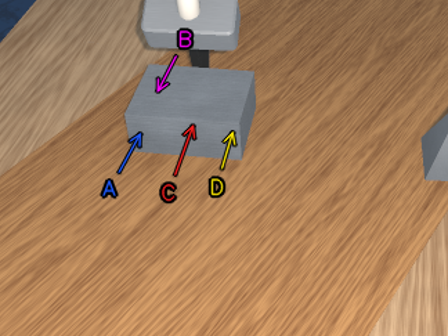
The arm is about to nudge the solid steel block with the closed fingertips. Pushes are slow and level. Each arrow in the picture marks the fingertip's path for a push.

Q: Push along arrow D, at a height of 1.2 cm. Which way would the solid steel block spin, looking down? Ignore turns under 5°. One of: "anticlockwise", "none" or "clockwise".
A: anticlockwise
